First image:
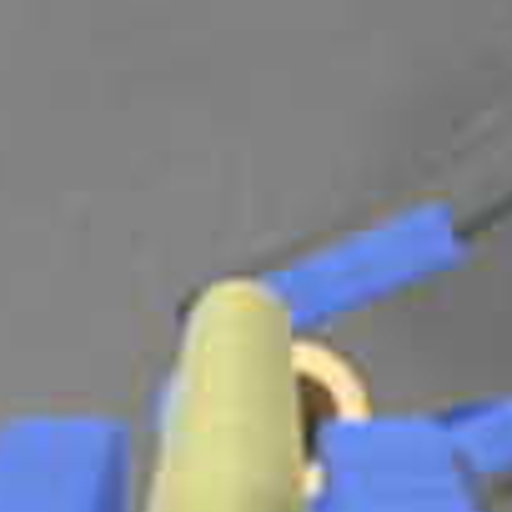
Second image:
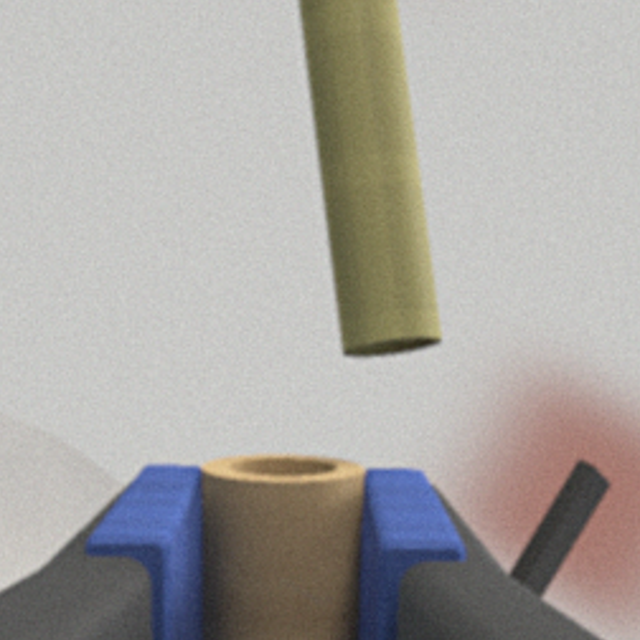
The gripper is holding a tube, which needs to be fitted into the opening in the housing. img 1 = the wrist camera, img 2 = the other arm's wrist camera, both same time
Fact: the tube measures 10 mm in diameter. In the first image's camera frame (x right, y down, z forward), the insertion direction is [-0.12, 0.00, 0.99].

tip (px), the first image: (239, 331)
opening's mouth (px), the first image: (290, 420)
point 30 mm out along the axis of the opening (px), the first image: (345, 418)
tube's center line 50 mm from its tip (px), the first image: (232, 445)
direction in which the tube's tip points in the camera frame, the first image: [0.02, -0.21, 0.98]
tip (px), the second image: (392, 347)
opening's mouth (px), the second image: (282, 466)
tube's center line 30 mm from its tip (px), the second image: (354, 59)
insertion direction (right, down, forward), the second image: [-0.02, 0.99, 0.15]
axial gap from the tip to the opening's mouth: 12 mm
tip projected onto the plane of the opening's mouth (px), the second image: (388, 464)
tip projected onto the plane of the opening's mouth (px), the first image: (224, 337)
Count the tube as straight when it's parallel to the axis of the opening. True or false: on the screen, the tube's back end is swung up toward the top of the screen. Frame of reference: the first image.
False
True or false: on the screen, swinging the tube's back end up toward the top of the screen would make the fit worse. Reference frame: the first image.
False
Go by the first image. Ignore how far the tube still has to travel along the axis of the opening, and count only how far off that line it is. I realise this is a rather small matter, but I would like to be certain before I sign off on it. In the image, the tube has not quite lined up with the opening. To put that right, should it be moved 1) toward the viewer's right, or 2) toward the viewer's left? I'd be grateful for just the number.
1
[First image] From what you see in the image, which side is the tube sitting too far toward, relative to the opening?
The left
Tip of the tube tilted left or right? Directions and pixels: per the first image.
Right
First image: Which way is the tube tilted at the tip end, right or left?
Right
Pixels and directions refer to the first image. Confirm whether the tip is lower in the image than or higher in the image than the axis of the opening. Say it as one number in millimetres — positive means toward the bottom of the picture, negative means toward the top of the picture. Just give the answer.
-9
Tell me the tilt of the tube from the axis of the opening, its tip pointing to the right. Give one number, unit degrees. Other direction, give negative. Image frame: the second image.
8
